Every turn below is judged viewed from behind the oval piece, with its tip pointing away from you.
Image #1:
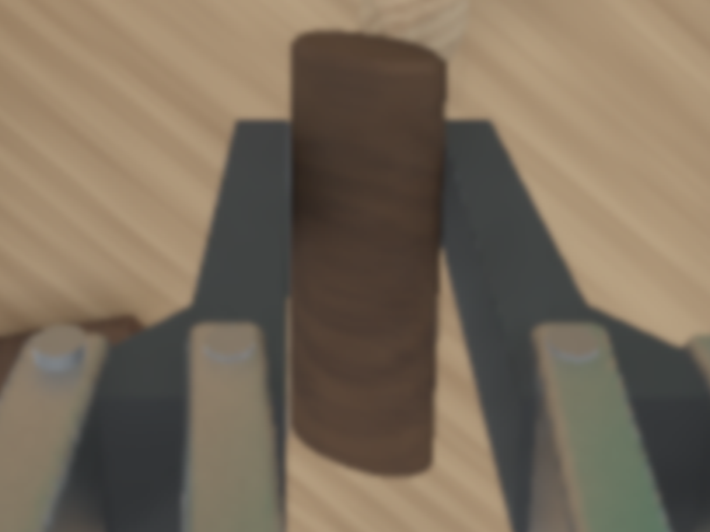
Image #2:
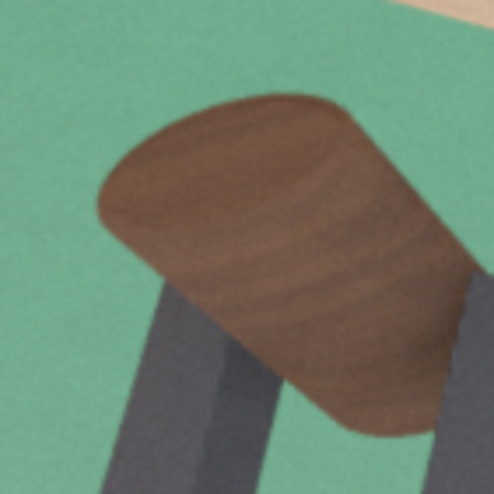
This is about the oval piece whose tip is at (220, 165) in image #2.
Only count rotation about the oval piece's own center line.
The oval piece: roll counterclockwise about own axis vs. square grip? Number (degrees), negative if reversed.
-26.3
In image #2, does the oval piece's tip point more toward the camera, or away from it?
toward
